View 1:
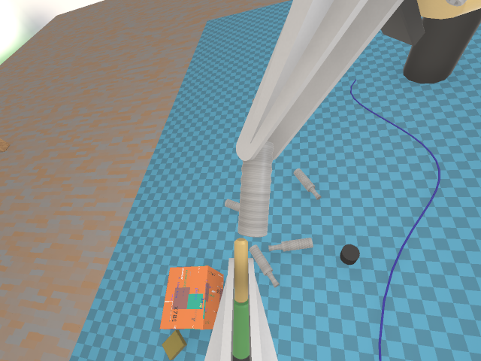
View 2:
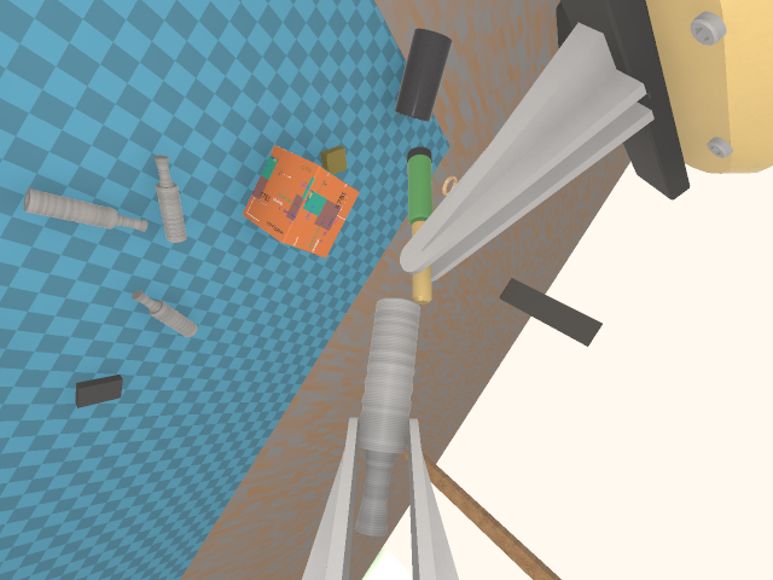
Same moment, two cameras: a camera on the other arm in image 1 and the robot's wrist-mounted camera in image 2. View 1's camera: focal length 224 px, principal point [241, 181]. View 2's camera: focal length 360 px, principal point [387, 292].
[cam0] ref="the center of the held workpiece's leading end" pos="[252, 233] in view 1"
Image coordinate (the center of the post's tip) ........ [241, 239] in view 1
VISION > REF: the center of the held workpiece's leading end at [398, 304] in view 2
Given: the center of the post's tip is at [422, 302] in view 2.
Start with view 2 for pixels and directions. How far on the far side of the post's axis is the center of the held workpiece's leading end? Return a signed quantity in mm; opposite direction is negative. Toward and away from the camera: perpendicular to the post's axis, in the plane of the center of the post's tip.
-1
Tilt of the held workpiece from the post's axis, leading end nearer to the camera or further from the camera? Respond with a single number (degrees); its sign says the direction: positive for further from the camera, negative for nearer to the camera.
0
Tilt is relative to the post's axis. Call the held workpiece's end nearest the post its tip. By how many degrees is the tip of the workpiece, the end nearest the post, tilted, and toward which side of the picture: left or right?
6° to the right
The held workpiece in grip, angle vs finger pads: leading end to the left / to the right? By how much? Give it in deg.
right, 6 deg
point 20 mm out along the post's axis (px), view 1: [241, 189]
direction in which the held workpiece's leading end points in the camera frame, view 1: [-0.07, 1.00, 0.02]
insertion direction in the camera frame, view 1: [0.00, 0.99, 0.11]
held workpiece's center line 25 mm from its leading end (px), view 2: [387, 395]
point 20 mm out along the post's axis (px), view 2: [423, 373]
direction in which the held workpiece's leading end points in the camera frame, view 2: [0.12, -0.94, 0.33]
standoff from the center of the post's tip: 1 mm
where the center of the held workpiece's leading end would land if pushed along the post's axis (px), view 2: [398, 301]
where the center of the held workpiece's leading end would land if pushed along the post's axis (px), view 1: [252, 235]
